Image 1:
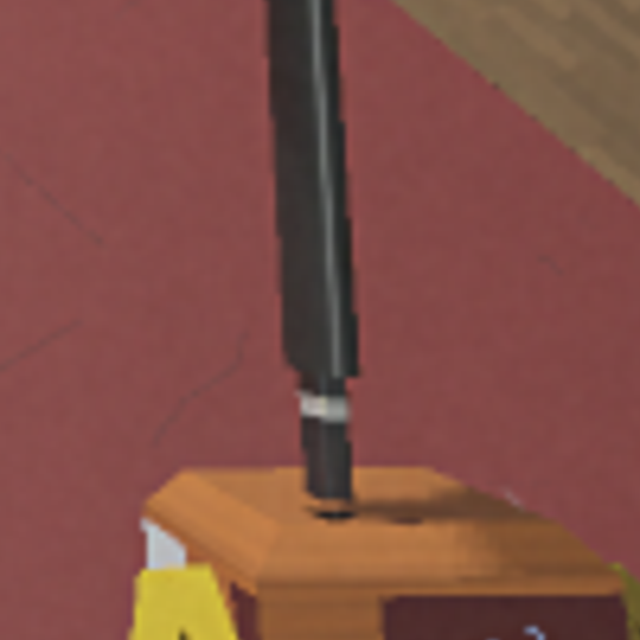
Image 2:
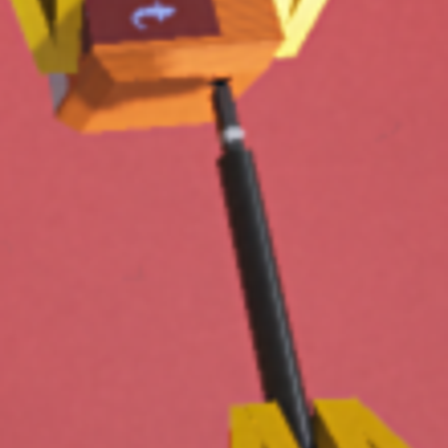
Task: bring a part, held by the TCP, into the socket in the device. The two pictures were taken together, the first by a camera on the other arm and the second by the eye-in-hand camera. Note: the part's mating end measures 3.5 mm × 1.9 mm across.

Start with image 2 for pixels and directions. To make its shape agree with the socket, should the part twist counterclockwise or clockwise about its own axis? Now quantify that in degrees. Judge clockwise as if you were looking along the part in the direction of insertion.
Hard to tell from this view: probably between 32.0 degrees clockwise and 7.0 degrees counterclockwise. I'd look again from closer, or from another side.

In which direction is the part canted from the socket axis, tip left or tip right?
right

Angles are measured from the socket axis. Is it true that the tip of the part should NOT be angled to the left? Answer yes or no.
no

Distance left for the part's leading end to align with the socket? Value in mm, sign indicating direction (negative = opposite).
0

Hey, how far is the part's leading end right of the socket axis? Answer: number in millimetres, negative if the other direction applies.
0

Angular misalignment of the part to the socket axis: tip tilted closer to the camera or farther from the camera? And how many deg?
farther, 0.7 degrees
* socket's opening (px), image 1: (331, 513)
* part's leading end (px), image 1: (329, 498)
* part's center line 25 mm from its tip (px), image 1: (303, 68)
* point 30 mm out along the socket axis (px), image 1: (284, 1)
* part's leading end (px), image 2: (220, 90)
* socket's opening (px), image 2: (219, 82)
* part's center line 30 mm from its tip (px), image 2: (285, 403)
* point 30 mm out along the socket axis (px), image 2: (294, 392)
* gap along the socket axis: 1 mm
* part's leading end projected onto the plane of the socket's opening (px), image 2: (218, 82)
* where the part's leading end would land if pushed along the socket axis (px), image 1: (330, 513)
